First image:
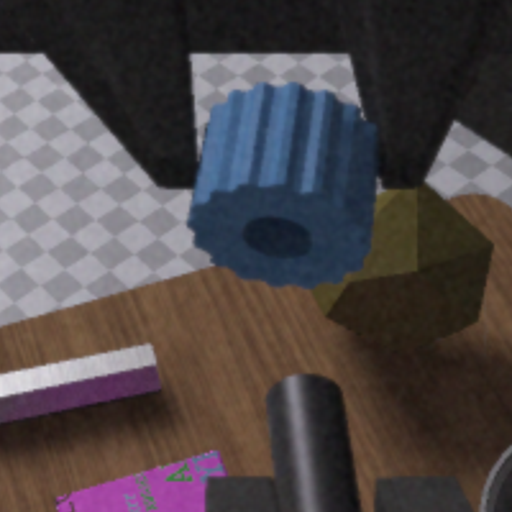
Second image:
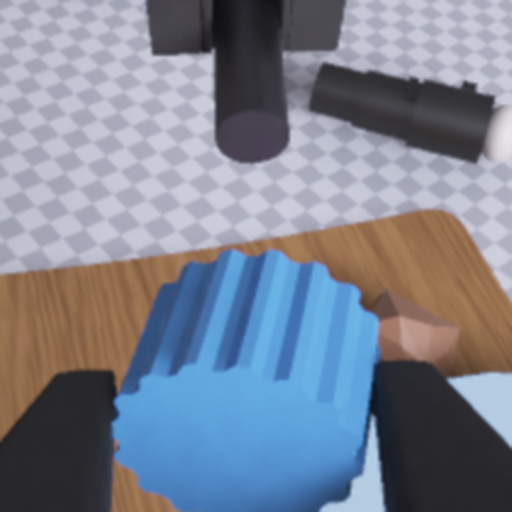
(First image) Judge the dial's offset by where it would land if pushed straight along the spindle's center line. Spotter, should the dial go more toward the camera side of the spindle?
Yes
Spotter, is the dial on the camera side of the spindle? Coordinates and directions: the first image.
No
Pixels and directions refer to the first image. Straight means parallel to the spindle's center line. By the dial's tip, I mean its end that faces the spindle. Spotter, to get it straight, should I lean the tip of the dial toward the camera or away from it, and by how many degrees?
Toward the camera, 8°
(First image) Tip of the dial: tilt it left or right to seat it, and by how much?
Right by 14°
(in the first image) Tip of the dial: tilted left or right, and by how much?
Left by 14°
